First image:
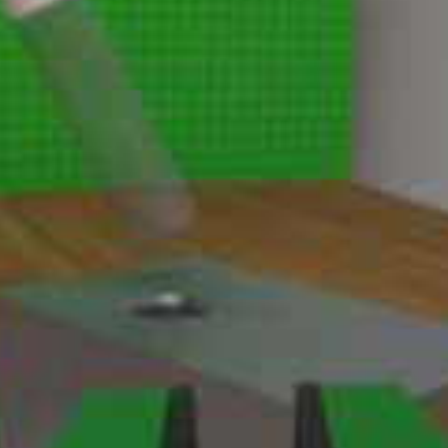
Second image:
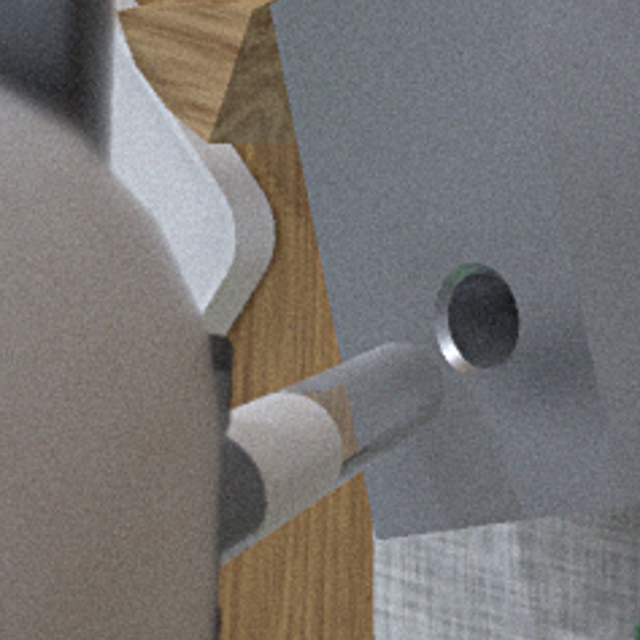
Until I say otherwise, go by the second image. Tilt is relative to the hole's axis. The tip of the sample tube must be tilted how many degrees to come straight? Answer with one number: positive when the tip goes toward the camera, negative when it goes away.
+30°
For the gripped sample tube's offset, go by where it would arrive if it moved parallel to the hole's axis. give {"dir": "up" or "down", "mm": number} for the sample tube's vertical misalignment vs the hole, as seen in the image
{"dir": "down", "mm": 8}
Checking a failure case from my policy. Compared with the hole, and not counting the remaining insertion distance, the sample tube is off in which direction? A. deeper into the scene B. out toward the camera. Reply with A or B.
A
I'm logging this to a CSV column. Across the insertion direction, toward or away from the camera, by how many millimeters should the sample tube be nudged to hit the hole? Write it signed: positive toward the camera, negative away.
5
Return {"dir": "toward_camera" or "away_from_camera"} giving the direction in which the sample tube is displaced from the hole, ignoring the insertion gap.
{"dir": "away_from_camera"}
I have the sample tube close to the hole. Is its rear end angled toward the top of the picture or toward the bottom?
Bottom
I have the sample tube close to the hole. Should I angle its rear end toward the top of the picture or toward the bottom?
Top
